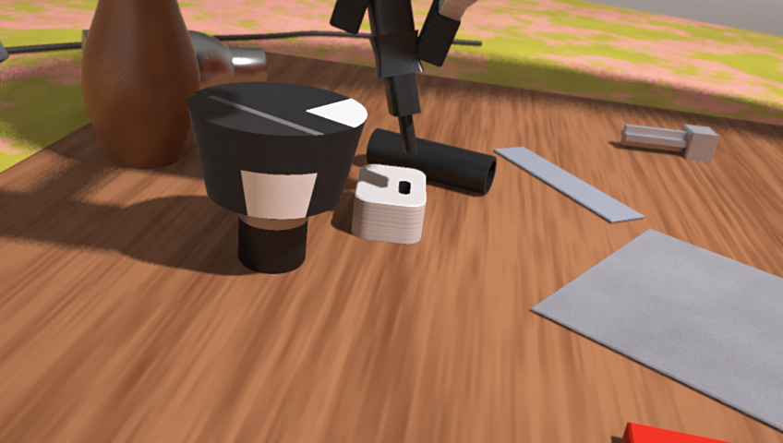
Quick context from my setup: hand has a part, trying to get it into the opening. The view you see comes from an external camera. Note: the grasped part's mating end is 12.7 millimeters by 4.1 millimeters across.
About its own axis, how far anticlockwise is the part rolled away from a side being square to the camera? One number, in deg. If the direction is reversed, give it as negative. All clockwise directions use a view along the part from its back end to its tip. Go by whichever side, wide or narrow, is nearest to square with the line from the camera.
6.6

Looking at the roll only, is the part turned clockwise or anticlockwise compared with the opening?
Anticlockwise

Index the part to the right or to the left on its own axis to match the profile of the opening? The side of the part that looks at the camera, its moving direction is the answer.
Left

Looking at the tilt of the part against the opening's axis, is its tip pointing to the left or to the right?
Right

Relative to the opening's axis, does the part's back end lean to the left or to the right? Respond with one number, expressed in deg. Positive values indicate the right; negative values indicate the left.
-15.6

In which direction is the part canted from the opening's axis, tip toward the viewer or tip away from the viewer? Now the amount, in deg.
Toward, 11.2°

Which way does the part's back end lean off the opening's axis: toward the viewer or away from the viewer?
Away

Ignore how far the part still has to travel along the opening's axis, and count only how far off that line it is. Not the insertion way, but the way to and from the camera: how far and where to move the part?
2.1 mm farther from the camera

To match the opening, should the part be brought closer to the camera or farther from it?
Farther
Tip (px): [410, 151]
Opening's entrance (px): [404, 187]
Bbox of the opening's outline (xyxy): [398, 180, 410, 194]
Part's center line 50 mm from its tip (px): [388, 4]
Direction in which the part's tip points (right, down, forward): [0.15, 0.96, 0.22]
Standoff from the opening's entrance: 14.5 mm
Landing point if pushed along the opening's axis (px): [405, 189]
